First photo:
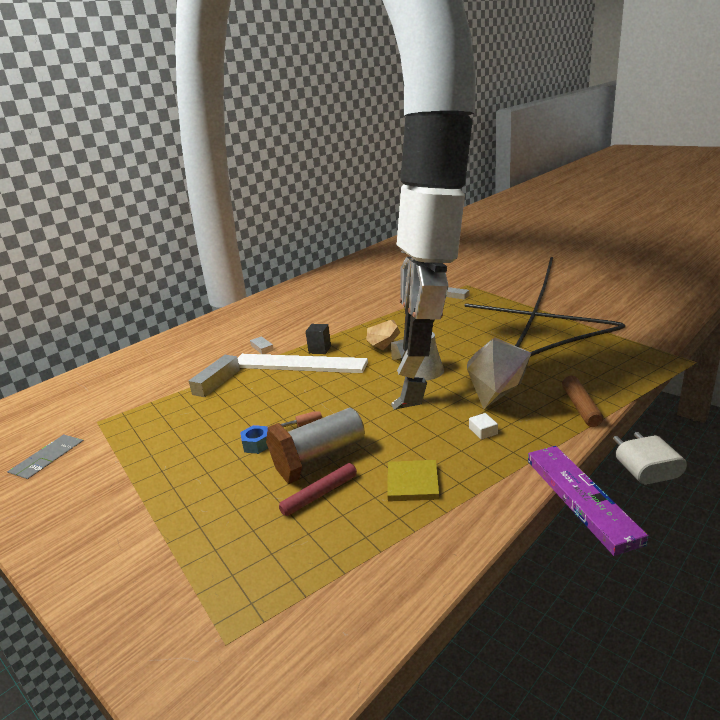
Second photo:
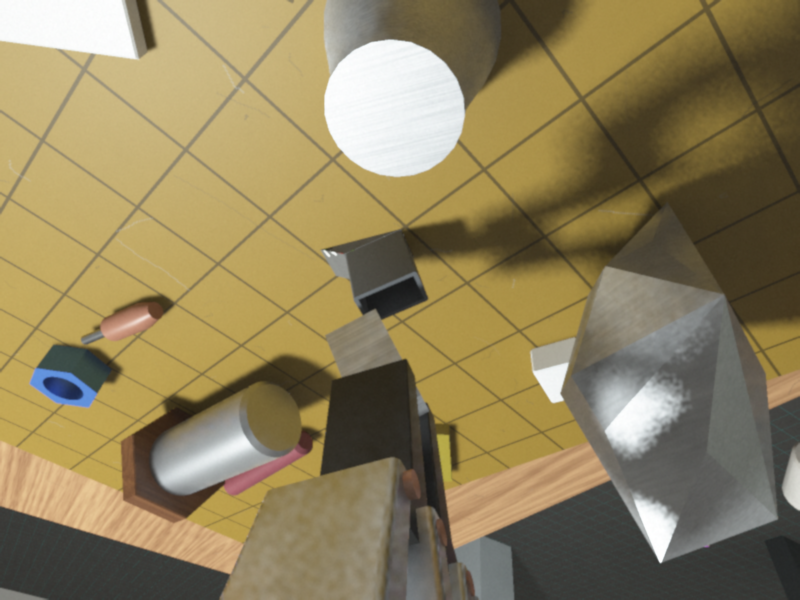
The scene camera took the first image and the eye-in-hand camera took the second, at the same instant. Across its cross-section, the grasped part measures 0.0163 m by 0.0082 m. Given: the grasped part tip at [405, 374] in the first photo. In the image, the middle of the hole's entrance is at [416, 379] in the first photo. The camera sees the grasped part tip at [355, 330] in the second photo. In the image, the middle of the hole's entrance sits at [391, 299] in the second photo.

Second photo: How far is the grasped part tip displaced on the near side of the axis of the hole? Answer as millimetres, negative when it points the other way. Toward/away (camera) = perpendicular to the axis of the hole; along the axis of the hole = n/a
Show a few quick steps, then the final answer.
The second photo: tip at [355, 330], hole at [391, 299]
The first photo: tip at [405, 374], hole at [416, 379]
Let g be the gap along the axis, d the offset away from the second photo's camera, and s the offset to the right in the second photo
s ≈ -12.6 mm
In the second photo it looks 5.9 mm out along the axis: 0.63 g + 0.78 d + 0.05 s = 5.9
In the first photo it looks 2.1 mm out along the axis: 0.91 g - 0.4 d + 0.07 s = 2.1
Solving: g = 5.1 mm, d = 4.2 mm
=> -4.2

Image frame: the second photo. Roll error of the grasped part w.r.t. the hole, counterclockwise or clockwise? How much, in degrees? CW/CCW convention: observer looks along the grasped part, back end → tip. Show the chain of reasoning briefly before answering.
Across its tip, its midline runs from [330, 343] to [379, 317]
Matched to the hole, that would run from [330, 344] to [379, 316]
So it's rolled about 2° clockwise
=> Clockwise, 2°

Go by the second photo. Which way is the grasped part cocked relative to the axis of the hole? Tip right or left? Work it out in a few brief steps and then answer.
Tip at [355, 330]
10 mm back along its center line: [366, 353]
If it were straight, that would be at [359, 353]
The difference has a component of 6.3 px right
At about 3.59 px/mm, that's 6.3 / 3.59 = 1.8 mm
Its back end leans asin(1.8 / 10) = 10° that way, so its tip points left
=> Left

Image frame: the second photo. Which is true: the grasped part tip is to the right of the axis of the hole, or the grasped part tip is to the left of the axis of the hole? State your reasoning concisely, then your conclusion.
Tip at [355, 330], hole at [391, 299]
Gap along the axis ≈ 5.2 mm
Pushed straight in, it lands at [353, 319]
Its miss has a component of 42.1 px left
Scale that way ≈ 3.34 px/mm
Offset = 42.1 / 3.34 = 12.6 mm
=> Left
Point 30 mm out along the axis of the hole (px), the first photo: [423, 352]
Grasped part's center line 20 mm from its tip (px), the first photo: [413, 357]
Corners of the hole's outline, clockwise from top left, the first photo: [406, 376], [423, 378], [426, 382], [409, 381]
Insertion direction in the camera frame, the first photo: [-0.19, 0.90, 0.40]
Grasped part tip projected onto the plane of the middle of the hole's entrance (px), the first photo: [404, 379]

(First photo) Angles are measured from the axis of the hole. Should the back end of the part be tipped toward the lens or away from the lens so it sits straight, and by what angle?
Away from the lens, 3°

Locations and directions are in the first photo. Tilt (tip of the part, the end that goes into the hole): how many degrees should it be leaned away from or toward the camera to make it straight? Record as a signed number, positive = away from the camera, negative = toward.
-3°

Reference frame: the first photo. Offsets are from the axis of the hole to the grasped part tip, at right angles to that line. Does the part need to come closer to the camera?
No.

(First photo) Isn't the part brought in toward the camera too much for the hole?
Yes
